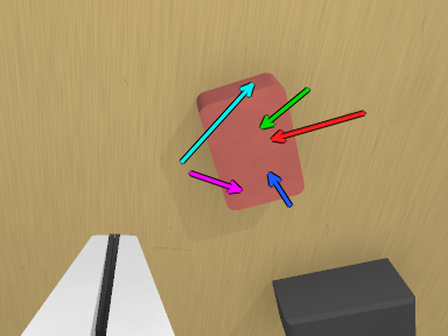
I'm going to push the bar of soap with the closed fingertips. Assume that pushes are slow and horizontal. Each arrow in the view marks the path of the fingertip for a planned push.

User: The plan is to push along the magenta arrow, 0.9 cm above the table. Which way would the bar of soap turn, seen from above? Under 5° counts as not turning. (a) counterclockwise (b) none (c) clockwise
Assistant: a
